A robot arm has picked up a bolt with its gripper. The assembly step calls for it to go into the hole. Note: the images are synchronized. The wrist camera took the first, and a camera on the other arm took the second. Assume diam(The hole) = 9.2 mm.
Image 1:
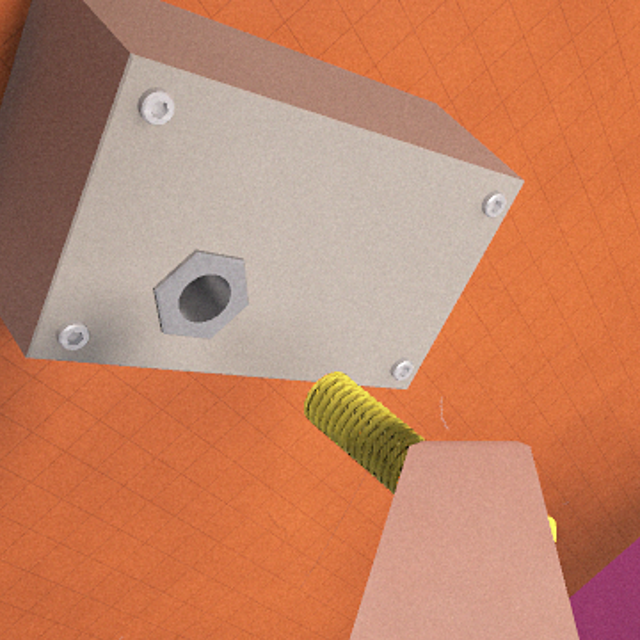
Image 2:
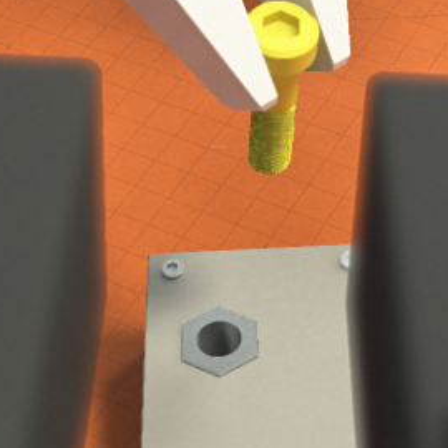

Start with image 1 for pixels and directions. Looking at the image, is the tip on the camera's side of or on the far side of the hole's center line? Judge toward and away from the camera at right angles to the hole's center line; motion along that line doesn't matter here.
camera's side
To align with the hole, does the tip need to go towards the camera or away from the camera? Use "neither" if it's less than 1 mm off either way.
away
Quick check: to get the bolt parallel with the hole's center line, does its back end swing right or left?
left
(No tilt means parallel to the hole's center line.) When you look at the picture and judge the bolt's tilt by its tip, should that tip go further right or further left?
The tip should go further right.
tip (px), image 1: (325, 396)
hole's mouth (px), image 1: (205, 298)
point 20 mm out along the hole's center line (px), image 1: (263, 373)
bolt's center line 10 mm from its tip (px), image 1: (375, 438)
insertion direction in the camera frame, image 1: [-0.56, -0.68, 0.48]
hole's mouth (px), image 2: (219, 338)
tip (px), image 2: (269, 159)
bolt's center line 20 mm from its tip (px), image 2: (275, 90)
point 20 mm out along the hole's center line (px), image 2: (211, 275)
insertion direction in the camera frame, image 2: [0.00, 0.64, 0.77]
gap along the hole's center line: 42 mm
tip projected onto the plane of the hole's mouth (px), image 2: (278, 302)
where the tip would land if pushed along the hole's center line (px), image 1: (184, 222)
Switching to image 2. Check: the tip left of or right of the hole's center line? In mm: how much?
13 mm right
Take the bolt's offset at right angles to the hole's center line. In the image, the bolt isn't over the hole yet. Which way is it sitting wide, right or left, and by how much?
Right, 13 mm
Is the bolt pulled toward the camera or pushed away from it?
pushed
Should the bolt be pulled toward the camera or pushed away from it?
pulled
